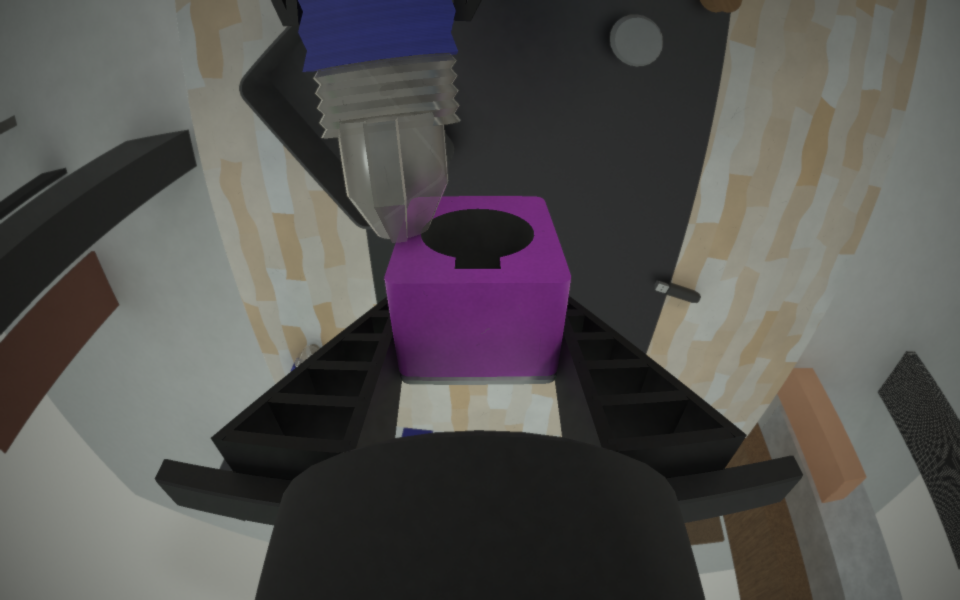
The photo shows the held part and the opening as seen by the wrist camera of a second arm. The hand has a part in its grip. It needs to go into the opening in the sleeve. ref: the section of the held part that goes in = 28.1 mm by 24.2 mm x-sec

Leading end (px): (402, 228)
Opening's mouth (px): (477, 231)
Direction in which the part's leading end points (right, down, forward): [0.05, 0.86, 0.51]

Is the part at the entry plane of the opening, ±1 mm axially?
Yes
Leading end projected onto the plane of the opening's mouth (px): (403, 231)

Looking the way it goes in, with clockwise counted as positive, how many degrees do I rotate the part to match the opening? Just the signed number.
+4

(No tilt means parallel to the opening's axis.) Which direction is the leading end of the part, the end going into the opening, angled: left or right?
right

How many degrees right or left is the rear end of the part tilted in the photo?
2° left.

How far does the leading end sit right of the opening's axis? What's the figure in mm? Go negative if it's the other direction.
-18.2

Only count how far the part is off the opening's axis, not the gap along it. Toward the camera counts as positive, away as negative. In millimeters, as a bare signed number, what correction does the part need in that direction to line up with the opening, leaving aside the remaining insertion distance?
2.1

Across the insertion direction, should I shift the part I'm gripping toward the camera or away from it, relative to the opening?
I should shift it toward the camera.

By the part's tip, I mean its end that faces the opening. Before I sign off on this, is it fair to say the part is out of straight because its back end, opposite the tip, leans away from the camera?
Yes

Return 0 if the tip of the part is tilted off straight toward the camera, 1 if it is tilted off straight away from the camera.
0
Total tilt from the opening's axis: 6°
